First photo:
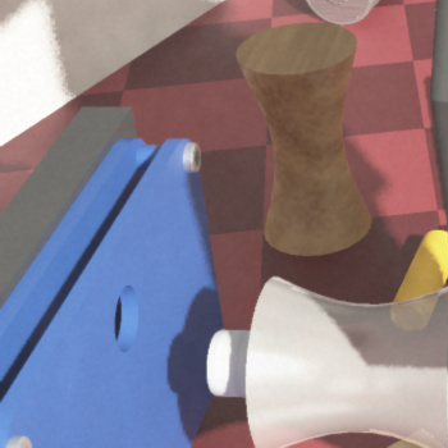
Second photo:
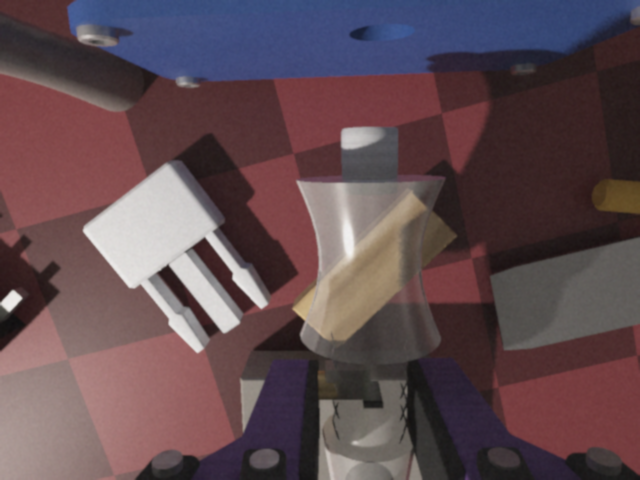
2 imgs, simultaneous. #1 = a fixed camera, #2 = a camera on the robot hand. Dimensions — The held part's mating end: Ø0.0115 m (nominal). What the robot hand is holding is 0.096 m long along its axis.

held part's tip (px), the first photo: [217, 362]
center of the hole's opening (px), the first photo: [126, 318]
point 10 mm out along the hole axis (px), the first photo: [180, 319]
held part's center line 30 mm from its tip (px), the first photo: [381, 368]
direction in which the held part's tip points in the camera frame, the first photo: [-0.99, 0.01, 0.16]
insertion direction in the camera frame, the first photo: [-0.99, 0.01, 0.14]
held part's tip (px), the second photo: [369, 128]
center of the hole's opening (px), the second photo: [381, 33]
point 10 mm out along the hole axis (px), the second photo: [382, 91]
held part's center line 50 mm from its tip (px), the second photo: [369, 357]
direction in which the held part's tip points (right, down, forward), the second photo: [-0.02, -0.98, -0.19]
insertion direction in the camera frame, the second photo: [-0.03, -0.98, -0.19]
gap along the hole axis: 16.2 mm
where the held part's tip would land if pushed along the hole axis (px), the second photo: [368, 43]
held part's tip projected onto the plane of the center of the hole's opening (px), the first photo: [130, 360]

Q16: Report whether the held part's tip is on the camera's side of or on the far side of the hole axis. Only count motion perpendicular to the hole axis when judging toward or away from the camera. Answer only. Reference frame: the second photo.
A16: far side

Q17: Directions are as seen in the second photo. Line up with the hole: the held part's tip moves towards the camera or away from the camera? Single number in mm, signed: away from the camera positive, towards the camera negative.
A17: -7.6

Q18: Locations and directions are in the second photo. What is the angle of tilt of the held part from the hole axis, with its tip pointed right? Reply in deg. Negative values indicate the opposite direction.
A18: 0.7

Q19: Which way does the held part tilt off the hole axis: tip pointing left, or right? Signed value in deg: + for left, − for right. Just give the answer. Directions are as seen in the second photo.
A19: -0.7

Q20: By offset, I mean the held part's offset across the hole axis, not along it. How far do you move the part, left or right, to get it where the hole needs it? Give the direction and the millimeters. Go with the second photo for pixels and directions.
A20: 2.5 mm right

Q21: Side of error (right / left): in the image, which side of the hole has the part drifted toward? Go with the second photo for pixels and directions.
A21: Left
